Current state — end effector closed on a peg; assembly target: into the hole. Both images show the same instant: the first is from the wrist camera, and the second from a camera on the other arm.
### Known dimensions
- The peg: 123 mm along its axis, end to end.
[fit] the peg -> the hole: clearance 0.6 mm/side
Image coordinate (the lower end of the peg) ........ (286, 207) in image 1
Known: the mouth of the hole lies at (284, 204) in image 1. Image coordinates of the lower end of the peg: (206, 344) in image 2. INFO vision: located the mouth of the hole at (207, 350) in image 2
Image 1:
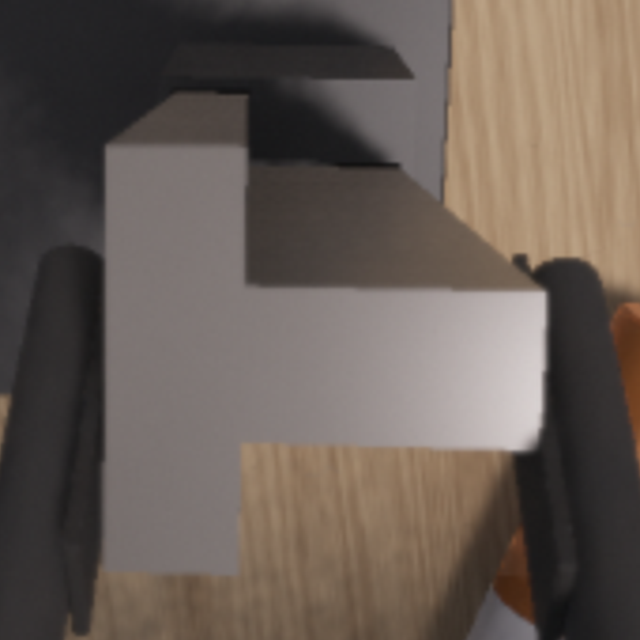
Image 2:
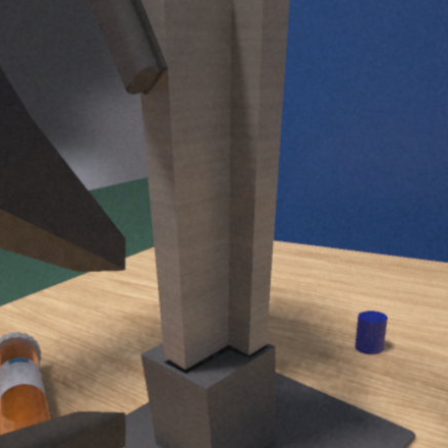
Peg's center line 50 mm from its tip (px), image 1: (295, 249)
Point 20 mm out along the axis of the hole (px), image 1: (284, 231)
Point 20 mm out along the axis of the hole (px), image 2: (204, 309)
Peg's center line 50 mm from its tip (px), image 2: (204, 235)
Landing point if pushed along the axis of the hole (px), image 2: (207, 350)
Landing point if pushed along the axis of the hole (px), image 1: (286, 204)
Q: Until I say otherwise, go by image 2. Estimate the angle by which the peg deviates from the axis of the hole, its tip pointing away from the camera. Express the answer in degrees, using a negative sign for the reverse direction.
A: +4.9
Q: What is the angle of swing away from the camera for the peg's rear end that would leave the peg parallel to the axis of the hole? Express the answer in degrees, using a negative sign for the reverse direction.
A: +4.9
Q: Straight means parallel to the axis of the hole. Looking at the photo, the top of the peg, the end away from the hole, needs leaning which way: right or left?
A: left
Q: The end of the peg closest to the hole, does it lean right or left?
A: It leans left.
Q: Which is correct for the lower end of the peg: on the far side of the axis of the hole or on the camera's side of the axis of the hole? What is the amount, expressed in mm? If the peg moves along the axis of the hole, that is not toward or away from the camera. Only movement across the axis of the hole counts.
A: Camera's side, 0.4 mm
